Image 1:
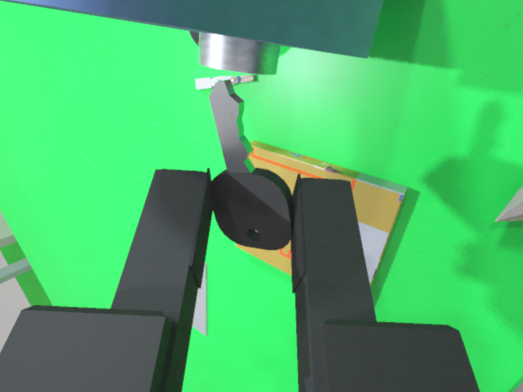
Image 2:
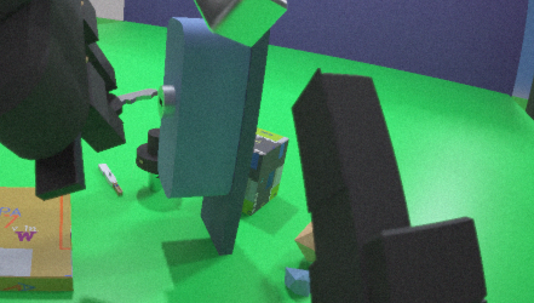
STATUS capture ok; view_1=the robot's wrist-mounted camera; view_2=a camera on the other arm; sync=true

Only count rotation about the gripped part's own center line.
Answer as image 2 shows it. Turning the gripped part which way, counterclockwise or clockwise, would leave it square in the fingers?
Clockwise
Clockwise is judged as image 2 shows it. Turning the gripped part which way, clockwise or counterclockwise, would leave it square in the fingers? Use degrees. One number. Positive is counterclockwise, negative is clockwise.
-25
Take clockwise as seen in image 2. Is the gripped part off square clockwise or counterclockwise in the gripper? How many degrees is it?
25° counterclockwise
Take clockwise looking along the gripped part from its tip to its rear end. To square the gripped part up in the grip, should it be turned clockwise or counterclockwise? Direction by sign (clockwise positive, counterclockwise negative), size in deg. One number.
-25
